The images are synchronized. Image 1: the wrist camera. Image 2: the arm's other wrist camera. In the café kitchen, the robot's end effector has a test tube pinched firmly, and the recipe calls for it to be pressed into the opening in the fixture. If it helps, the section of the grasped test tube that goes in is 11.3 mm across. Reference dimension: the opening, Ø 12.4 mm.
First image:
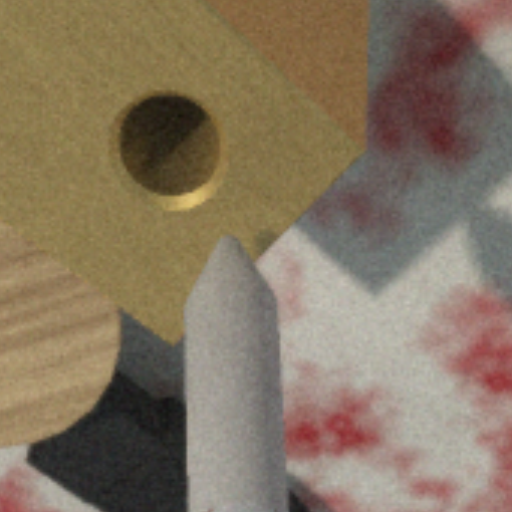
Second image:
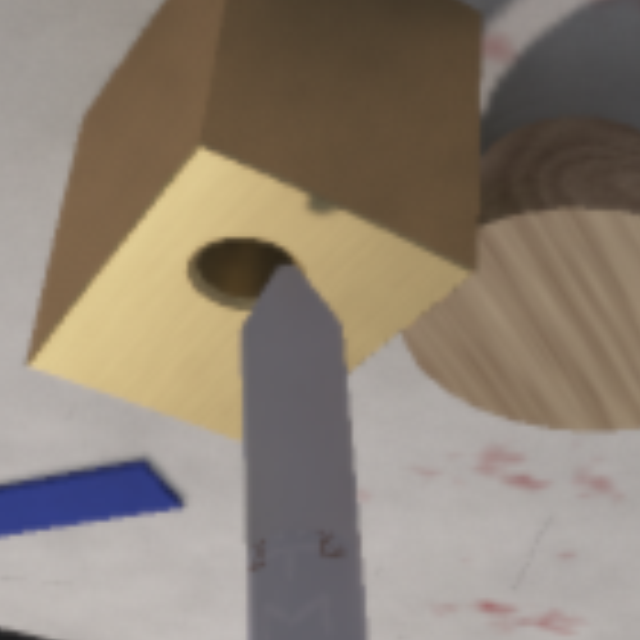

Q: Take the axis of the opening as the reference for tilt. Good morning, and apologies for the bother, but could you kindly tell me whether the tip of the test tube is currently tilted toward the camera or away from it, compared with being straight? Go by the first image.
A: Toward

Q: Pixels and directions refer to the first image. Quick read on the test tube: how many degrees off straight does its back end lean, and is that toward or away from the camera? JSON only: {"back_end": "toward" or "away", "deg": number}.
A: {"back_end": "away", "deg": 8}

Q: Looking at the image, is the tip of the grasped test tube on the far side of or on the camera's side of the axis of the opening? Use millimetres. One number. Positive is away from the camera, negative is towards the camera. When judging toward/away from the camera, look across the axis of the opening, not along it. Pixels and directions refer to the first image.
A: 6.1

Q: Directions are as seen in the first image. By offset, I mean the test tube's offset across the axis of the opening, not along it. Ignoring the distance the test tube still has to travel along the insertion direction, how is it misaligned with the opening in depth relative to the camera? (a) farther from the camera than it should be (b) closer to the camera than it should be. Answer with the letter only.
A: a

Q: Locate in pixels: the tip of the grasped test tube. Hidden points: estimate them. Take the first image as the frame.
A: [228, 244]

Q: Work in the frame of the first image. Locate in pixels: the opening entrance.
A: [168, 153]

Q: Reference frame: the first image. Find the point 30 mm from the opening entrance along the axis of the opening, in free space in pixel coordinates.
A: [145, 324]

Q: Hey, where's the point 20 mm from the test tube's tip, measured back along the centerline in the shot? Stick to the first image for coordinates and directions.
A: [233, 377]

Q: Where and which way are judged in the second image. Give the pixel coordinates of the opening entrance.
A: [246, 275]

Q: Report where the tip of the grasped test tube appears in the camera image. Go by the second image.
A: [288, 272]

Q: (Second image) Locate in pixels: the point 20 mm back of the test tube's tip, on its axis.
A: [295, 400]

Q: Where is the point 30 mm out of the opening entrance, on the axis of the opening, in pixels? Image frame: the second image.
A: [218, 478]

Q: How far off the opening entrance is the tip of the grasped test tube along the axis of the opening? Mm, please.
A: 6.5 mm

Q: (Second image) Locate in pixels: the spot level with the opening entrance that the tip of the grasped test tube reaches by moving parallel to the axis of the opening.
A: [292, 232]

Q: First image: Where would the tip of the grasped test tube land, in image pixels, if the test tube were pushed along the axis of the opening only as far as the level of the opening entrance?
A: [232, 210]
